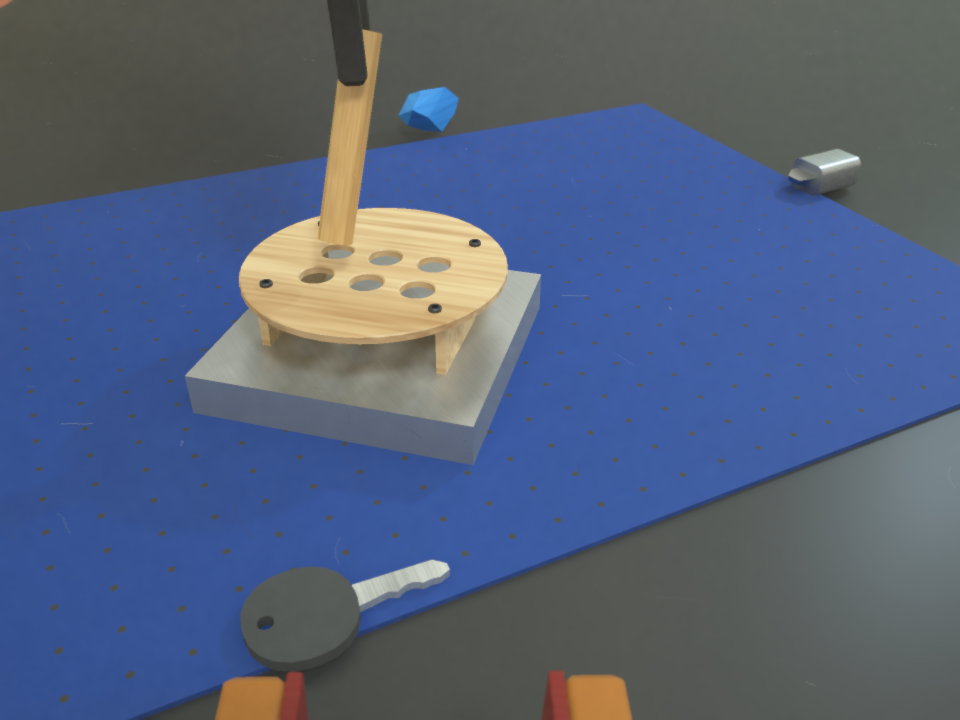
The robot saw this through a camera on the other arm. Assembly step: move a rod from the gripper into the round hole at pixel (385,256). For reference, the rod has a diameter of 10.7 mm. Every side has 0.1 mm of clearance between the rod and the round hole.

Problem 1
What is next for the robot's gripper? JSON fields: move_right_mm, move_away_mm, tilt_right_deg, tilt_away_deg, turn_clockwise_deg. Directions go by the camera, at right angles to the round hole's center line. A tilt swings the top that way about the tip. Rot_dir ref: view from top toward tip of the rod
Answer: {"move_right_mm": 15.1, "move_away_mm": 11.3, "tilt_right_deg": -13, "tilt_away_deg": -16, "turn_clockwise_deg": 0}
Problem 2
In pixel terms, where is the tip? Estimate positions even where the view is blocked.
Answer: (335, 240)
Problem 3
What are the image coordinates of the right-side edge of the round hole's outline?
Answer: (401, 255)
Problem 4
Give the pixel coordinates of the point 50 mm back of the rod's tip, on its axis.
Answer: (358, 70)
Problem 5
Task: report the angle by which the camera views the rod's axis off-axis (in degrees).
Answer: 79°
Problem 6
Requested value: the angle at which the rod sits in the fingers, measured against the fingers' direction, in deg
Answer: 24°
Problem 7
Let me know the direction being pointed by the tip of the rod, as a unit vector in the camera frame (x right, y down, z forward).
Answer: [-0.18, 0.94, 0.29]
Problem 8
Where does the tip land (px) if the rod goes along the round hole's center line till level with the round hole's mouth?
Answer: (338, 277)
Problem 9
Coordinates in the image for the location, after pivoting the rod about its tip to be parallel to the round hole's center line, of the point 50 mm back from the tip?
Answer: (318, 74)
